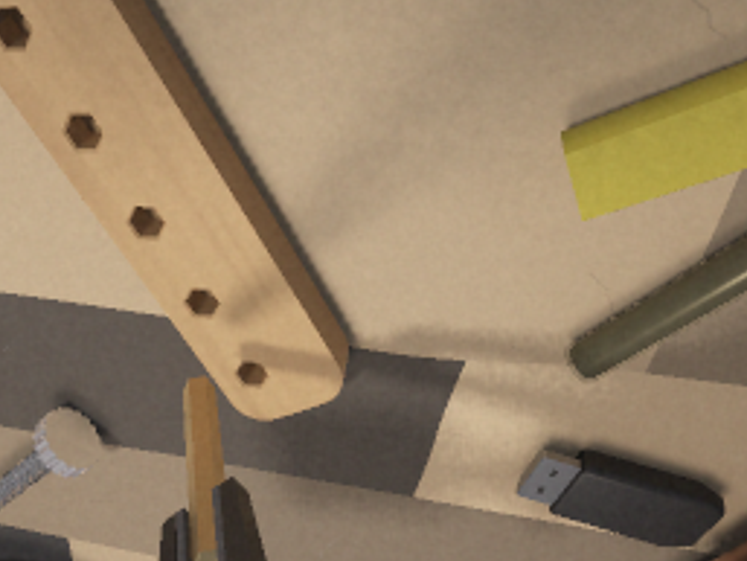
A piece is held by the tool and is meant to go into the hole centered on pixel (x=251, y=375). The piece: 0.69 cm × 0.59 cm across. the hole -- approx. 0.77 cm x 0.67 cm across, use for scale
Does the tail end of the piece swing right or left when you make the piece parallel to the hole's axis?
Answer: Left

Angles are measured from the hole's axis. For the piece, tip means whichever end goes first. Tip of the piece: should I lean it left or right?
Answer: Right.

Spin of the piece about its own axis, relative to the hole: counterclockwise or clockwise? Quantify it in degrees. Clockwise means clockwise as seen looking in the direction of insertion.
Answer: Unclear from this view: probably between 20° clockwise and 10° counterclockwise. I'd look again from closer, or from another side.

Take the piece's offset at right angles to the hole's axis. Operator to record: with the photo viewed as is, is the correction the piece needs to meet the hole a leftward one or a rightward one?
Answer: Rightward

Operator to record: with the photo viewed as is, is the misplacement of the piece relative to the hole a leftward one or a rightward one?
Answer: Leftward

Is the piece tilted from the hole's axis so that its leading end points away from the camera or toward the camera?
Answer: Away

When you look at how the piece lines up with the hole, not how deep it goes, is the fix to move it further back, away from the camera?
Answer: Yes

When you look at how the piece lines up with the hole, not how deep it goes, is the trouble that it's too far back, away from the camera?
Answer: No

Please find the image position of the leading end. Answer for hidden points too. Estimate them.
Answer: (198, 388)

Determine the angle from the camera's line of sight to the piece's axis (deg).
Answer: 31°

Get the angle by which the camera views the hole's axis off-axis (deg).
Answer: 40°

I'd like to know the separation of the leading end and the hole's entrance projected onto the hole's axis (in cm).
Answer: 1.91 cm

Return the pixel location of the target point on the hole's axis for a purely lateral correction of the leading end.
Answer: (234, 429)

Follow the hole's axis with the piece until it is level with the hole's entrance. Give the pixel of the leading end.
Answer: (219, 335)
